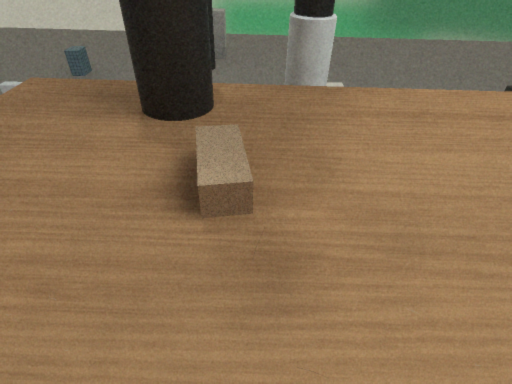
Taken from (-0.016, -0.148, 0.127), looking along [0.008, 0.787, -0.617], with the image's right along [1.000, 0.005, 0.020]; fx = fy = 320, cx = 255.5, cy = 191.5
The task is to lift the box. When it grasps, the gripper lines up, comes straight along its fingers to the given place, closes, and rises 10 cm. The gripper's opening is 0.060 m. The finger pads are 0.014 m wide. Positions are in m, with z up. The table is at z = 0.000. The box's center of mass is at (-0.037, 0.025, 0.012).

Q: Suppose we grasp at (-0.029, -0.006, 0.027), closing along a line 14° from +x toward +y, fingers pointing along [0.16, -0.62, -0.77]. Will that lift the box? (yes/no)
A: yes
